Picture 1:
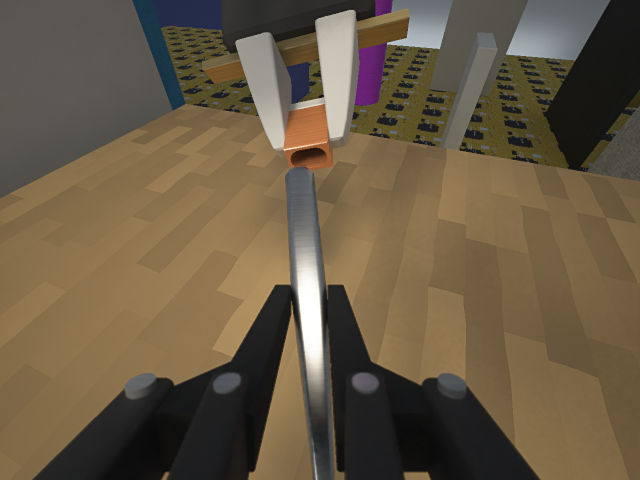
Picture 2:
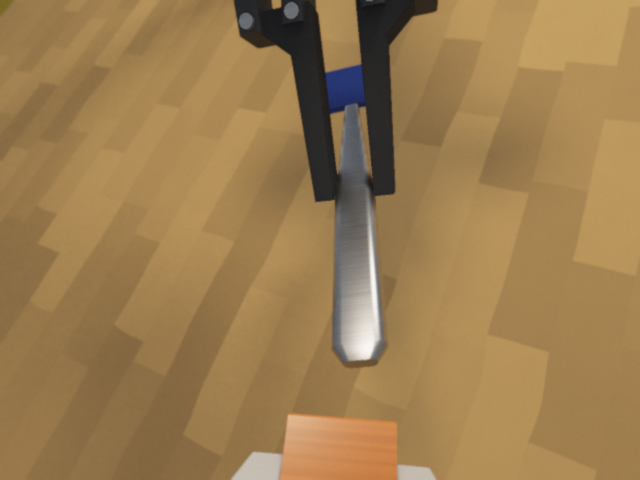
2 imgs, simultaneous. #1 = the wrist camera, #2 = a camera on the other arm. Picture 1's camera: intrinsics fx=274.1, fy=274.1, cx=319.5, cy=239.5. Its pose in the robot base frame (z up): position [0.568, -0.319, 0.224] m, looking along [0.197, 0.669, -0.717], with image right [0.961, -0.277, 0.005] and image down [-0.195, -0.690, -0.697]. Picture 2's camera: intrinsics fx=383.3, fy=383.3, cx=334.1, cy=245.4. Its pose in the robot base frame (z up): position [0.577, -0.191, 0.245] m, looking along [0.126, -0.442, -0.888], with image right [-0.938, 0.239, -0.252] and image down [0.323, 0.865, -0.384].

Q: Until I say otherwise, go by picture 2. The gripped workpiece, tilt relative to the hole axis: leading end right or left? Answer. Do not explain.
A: Right
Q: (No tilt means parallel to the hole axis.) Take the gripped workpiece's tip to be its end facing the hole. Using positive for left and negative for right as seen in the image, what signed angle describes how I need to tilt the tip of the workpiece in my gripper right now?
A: 4°
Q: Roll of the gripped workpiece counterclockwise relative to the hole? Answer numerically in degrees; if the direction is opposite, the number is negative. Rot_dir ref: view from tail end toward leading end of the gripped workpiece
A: -12
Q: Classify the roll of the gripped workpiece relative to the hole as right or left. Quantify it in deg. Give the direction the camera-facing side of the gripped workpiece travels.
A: Left, 12°
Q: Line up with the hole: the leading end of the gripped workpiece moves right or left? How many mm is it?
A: Left, 3.4 mm
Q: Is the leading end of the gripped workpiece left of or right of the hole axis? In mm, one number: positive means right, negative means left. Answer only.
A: 3.4
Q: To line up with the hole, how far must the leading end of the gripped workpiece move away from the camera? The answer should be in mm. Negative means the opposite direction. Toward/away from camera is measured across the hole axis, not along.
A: 3.9
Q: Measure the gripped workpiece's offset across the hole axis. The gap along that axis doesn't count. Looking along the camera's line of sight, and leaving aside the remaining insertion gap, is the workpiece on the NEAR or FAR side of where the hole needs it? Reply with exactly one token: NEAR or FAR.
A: NEAR
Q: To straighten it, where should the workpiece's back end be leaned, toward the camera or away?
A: It should be leaned toward the camera.
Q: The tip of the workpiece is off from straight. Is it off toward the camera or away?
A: toward
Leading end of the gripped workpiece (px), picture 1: (299, 169)
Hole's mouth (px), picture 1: (308, 158)
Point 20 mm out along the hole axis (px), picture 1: (307, 185)
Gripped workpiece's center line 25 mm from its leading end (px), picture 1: (302, 214)
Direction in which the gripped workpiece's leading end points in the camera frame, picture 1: [-0.10, -0.90, 0.43]
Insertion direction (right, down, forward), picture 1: [0.01, -0.81, 0.59]
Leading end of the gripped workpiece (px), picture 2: (360, 363)
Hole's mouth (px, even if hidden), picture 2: (342, 421)
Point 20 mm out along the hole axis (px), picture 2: (348, 335)
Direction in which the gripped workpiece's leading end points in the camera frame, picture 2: [-0.01, 0.74, -0.67]
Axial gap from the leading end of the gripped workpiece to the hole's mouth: 12.3 mm
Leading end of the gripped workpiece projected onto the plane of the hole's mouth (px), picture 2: (357, 421)
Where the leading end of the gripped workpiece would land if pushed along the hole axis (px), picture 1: (300, 153)
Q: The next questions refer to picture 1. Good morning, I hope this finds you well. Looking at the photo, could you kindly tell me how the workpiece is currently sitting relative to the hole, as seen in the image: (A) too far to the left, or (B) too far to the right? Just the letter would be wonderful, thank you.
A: A
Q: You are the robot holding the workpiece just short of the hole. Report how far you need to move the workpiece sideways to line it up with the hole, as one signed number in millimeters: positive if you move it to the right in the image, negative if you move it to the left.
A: +4.4 mm
